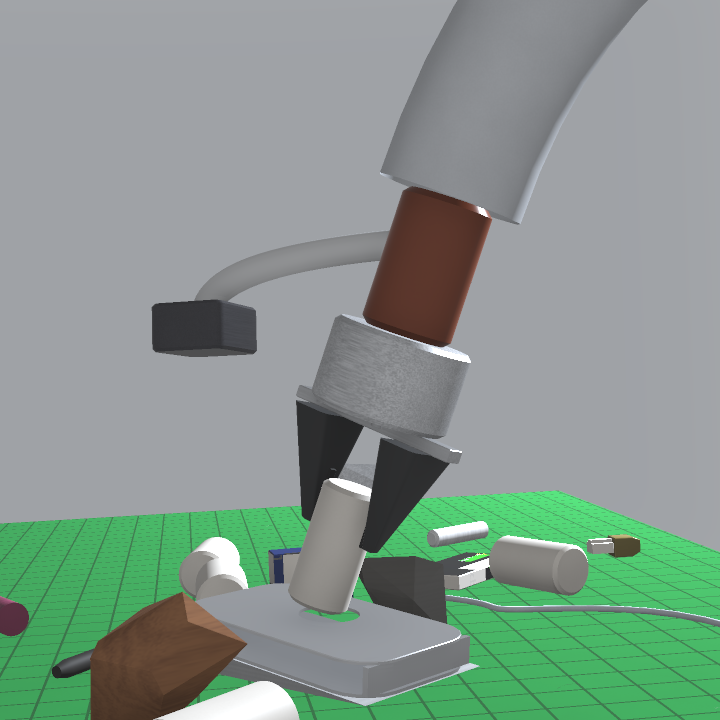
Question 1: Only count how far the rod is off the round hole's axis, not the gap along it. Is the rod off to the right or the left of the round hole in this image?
The left
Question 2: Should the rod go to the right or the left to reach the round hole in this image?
The right
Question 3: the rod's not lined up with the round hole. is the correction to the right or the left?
to the right
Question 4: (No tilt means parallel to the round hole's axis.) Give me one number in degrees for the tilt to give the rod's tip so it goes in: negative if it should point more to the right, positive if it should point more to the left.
-16°
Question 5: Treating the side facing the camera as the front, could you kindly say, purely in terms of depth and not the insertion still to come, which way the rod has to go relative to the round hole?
Toward the back
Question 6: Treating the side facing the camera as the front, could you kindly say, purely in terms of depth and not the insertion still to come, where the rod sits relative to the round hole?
In front of it
